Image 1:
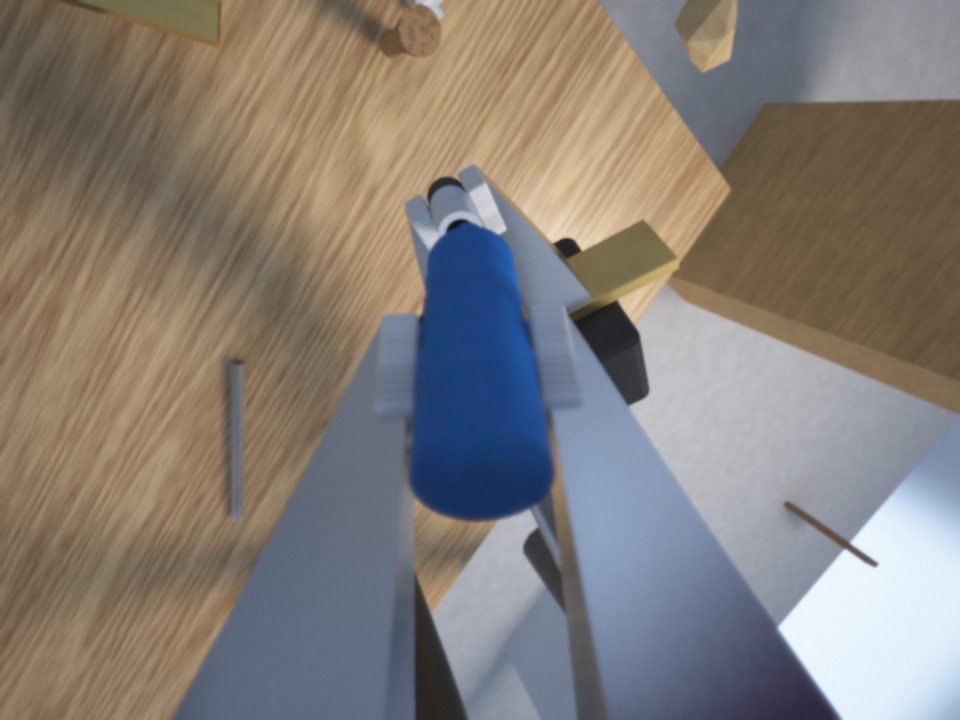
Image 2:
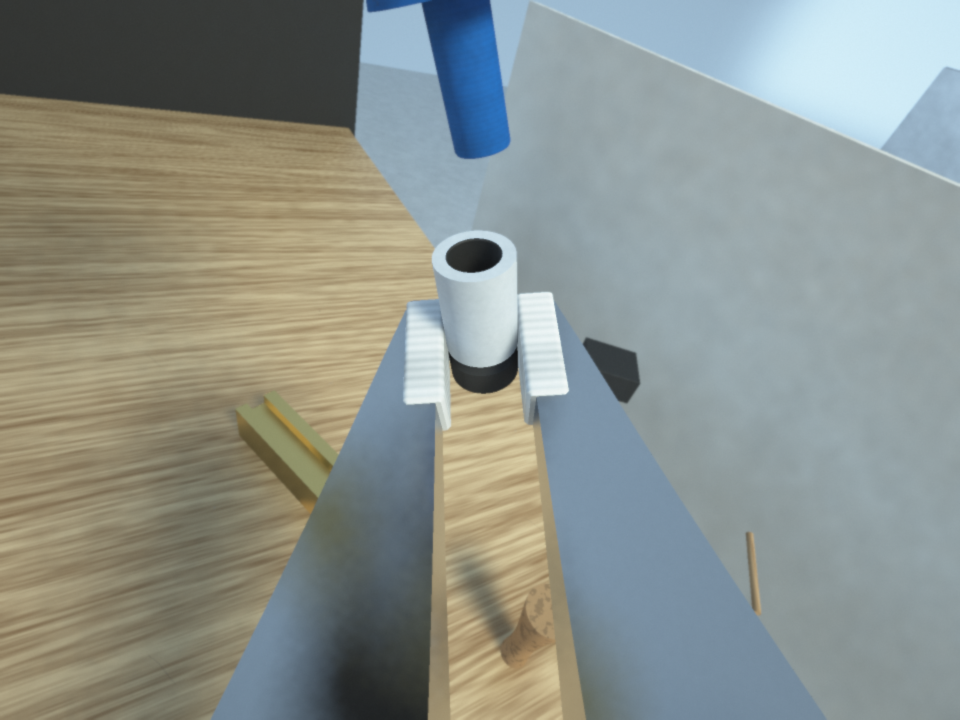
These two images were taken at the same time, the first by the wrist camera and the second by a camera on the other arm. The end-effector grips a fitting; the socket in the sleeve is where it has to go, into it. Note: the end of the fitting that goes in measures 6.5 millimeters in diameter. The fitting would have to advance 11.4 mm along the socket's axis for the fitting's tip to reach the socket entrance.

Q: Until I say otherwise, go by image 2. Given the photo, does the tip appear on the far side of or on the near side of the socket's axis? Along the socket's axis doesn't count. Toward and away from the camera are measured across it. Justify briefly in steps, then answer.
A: Image 2: tip at (482, 148), socket at (473, 254)
Image 1: tip at (469, 236), socket at (460, 232)
Let g be the gap along the axis, d the offset away from image 2's camera, and s the offset to the right in image 2
s ≈ 2.1 mm
In image 2 it looks 11.8 mm out along the axis: 0.81 g + 0.58 d - 0.01 s = 11.8
In image 1 it looks 1.3 mm out along the axis: 0.47 g - 0.87 d - 0.12 s = 1.3
Solving: g = 11.4 mm, d = 4.4 mm
Answer: Far side
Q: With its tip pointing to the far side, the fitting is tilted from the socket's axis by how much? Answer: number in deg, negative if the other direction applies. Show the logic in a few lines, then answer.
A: If it were straight, the fitting would be seen about 66° from end-on
It's seen about 73° from end-on
Its rear end leans 73 - 66 = 7° to the far side, so its tip points to the near side
Answer: -7
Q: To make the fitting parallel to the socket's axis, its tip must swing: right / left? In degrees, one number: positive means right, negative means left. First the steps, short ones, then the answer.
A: Tip at (482, 148)
10 mm back along its center line: (464, 46)
If it were straight, that would be at (476, 47)
The difference has a component of 11.9 px left
At about 9.99 px/mm, that's 11.9 / 9.99 = 1.2 mm
Its rear end leans asin(1.2 / 10) = 7° that way, so its tip points right
Answer: -7
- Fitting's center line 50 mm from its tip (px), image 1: (477, 390)
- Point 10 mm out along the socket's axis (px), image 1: (467, 253)
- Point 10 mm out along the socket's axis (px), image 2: (466, 180)
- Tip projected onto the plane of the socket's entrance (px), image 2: (488, 233)
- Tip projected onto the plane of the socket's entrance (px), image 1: (460, 213)
